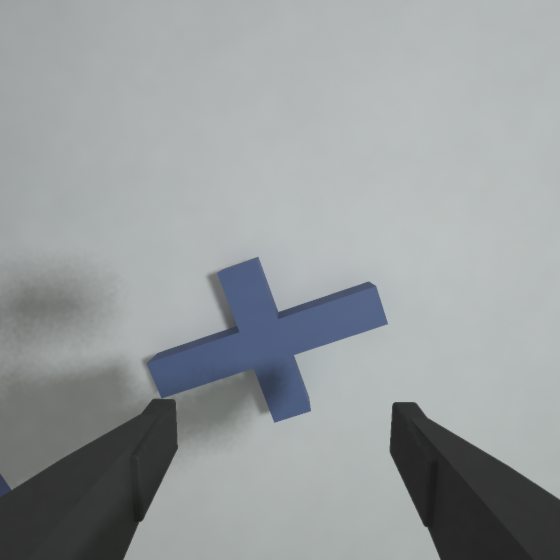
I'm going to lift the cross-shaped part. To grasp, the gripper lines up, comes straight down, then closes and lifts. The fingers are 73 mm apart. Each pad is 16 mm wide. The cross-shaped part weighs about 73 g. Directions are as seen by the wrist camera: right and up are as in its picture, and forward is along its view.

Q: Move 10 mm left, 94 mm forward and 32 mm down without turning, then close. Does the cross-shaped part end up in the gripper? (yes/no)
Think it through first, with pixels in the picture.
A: Open fingertips: (207, 410) and (323, 411)
Their height above the table: 7 mm
Way in: clear.
The fingers overlap it by 10 mm from their tips.
Width at the pads: 23 mm
Once gripped, the pads press on it about 5° from head-on.
Weight: about 73 g
Center of mass: (266, 339), 46 mm horizontally from the middle of where it's gripped
The pads can hold that.
Answer: yes
